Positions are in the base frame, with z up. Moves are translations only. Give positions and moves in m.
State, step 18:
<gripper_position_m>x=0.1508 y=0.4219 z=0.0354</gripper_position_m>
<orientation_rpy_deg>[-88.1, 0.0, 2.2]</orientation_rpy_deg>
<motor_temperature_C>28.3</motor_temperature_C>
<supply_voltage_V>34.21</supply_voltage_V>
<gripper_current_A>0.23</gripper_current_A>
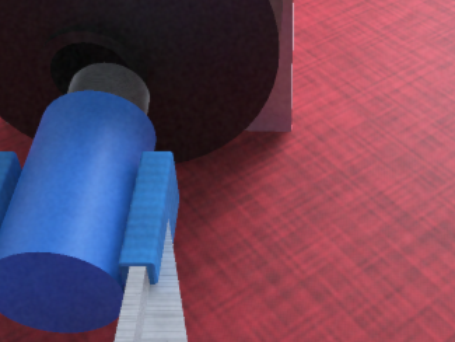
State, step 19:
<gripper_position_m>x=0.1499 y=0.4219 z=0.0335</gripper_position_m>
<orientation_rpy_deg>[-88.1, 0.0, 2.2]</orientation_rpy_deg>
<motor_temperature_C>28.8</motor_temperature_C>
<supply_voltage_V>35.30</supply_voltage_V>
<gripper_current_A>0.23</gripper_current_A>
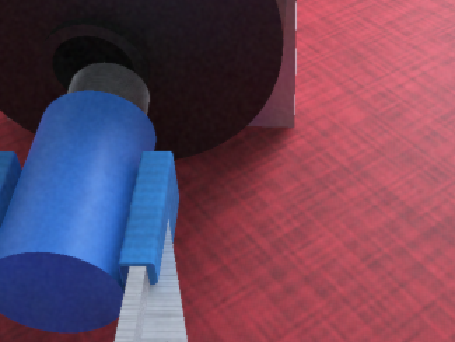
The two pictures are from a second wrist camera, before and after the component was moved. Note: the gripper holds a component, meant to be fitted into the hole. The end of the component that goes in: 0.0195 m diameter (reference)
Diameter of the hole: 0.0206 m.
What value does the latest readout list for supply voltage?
35.30 V
